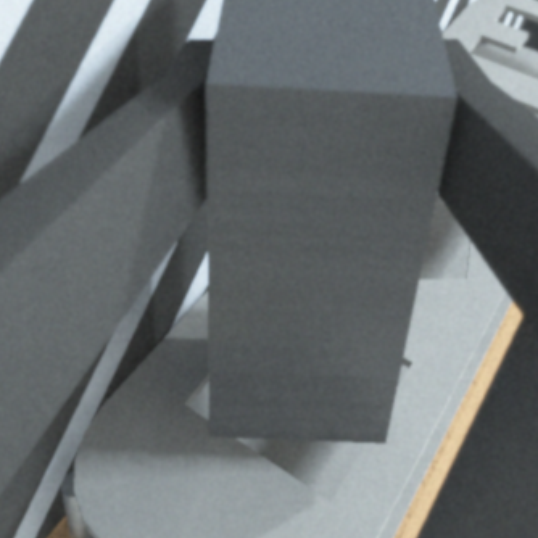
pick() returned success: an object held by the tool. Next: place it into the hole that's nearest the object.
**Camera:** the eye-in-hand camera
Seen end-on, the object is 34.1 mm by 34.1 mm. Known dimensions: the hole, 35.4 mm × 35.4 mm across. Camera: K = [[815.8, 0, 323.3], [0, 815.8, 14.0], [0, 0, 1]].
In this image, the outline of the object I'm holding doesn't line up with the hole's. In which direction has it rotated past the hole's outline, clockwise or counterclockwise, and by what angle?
Counterclockwise, 31°.

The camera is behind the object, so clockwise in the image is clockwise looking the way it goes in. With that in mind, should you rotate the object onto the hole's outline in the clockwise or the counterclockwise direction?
Rotate it in the clockwise direction.

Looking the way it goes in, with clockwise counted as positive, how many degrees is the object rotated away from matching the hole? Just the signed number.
-31

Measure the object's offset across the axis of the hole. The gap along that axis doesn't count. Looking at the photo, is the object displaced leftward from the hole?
Yes

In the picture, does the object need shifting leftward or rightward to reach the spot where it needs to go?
It needs shifting rightward.

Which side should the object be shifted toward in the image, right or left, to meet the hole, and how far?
Right, 1 mm
